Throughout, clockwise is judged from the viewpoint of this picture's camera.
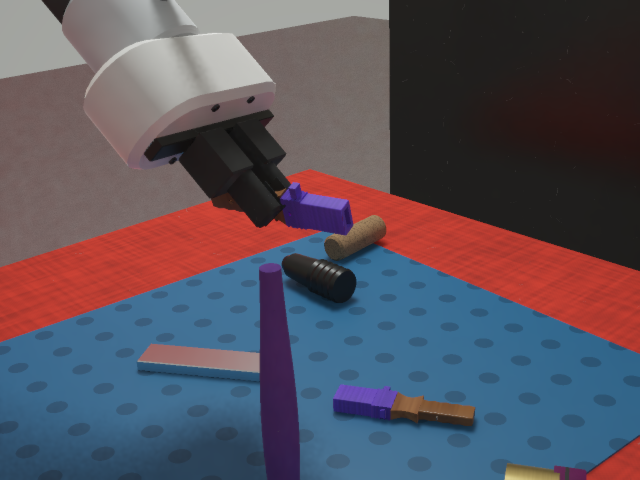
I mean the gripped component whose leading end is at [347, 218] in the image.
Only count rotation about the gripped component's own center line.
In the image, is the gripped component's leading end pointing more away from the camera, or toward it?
toward
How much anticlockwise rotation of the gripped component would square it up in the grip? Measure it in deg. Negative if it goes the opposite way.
-23
